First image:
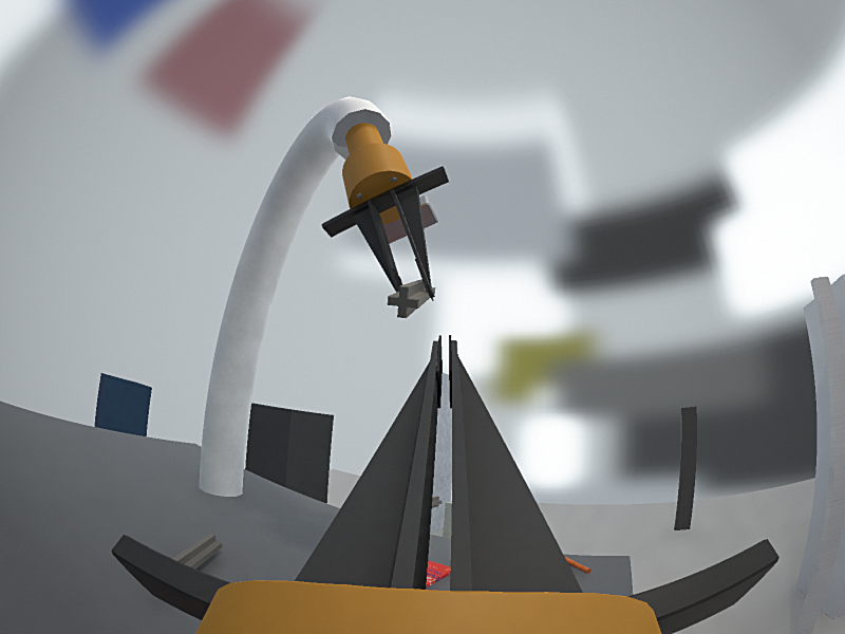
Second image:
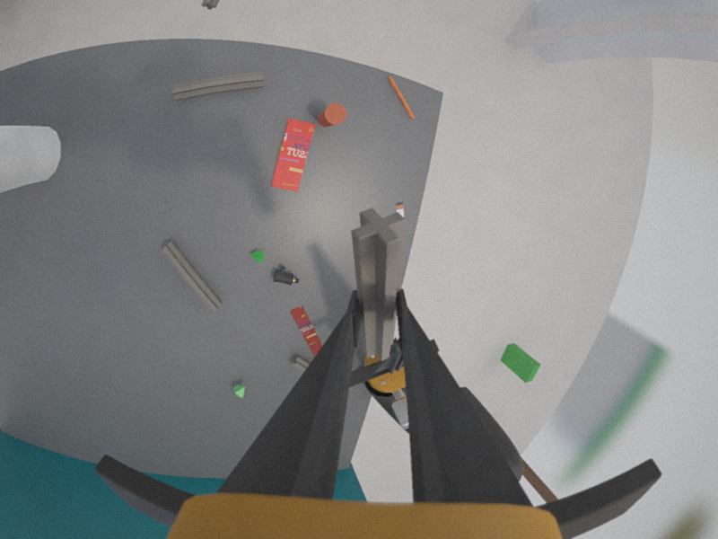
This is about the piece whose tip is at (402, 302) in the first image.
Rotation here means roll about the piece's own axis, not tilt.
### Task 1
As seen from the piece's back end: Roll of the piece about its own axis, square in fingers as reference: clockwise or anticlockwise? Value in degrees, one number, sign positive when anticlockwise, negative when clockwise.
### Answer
29
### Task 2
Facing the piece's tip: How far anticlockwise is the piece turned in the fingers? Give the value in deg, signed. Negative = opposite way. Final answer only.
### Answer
-29
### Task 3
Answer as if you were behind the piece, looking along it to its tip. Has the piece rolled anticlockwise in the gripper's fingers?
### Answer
Yes
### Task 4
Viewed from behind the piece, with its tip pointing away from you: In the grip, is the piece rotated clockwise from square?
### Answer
No
